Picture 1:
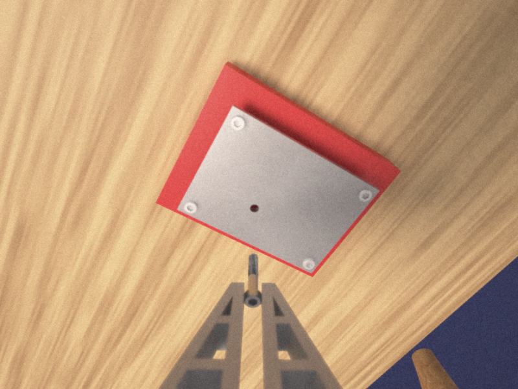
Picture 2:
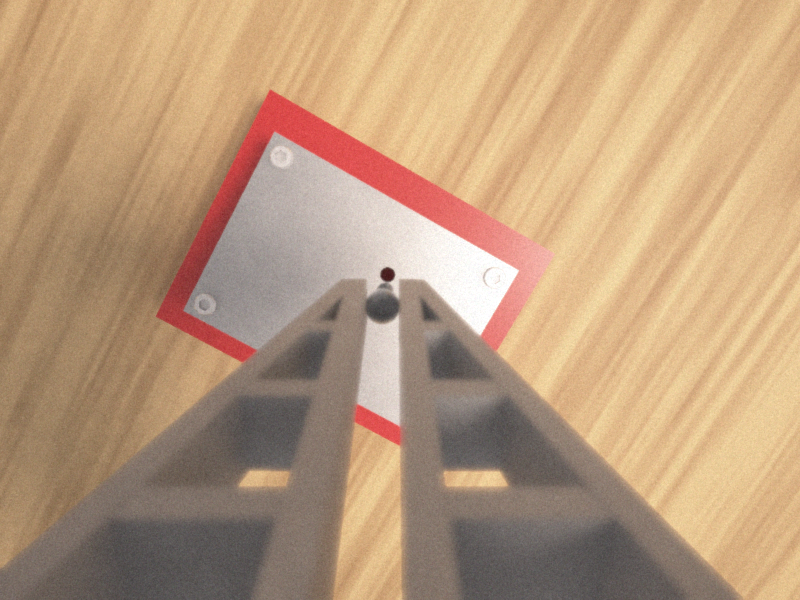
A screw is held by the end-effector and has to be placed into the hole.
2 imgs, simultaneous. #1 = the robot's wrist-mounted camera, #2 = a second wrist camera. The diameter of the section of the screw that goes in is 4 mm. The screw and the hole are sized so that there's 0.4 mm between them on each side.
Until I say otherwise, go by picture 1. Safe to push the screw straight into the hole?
Yes. It's lined up and straight, so slide it straight in.
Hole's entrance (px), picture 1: [254, 208]
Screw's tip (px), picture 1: [253, 257]
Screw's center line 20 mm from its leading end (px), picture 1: [252, 291]
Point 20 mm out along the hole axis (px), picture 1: [254, 229]
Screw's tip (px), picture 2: [385, 291]
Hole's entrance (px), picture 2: [387, 274]
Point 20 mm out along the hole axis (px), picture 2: [386, 281]
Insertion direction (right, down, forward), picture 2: [-0.01, -0.14, 0.99]
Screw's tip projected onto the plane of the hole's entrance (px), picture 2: [388, 274]
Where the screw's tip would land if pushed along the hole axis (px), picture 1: [254, 208]
